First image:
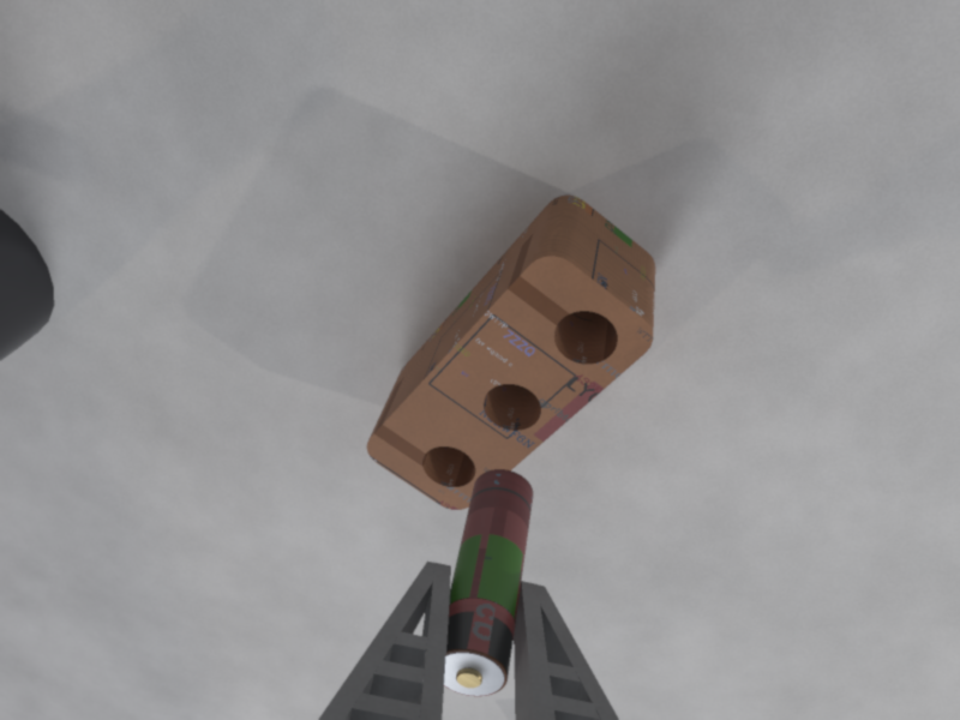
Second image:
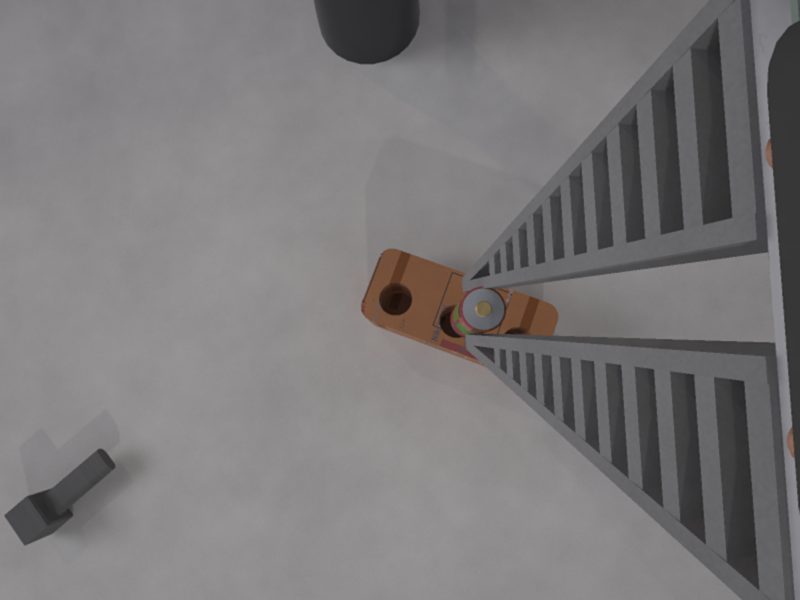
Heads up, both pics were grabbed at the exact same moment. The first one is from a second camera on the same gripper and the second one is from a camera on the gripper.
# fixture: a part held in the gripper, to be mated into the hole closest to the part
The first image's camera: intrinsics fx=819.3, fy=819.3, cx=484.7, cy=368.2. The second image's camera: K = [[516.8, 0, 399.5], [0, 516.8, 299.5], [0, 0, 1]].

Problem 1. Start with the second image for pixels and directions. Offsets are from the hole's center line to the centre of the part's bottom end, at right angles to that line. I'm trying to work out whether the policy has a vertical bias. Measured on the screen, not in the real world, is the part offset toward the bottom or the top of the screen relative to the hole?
Bottom
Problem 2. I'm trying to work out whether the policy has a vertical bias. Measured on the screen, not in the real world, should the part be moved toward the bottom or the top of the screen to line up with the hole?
Top
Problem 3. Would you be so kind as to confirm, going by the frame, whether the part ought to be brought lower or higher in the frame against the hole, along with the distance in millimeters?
Higher, 2.7 mm
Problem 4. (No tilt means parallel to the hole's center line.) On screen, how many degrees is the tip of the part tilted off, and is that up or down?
2.1°, up
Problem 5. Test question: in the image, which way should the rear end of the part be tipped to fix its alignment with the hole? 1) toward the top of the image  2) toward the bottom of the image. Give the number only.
1
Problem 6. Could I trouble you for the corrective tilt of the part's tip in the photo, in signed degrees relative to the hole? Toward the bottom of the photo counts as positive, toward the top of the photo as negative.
+2.1°
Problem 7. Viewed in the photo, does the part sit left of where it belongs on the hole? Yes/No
No
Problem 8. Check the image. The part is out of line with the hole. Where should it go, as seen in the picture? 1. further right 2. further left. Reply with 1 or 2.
2
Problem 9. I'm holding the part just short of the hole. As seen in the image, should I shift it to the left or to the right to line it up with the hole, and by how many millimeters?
To the left, 2.8 mm
